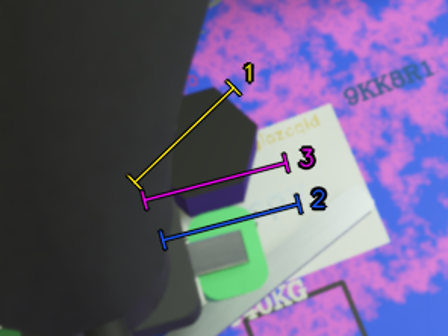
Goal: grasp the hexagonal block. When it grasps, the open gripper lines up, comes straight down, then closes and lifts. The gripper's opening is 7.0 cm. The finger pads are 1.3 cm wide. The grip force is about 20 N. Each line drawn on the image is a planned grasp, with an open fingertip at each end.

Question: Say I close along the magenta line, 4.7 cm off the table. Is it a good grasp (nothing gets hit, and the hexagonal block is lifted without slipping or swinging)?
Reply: No.
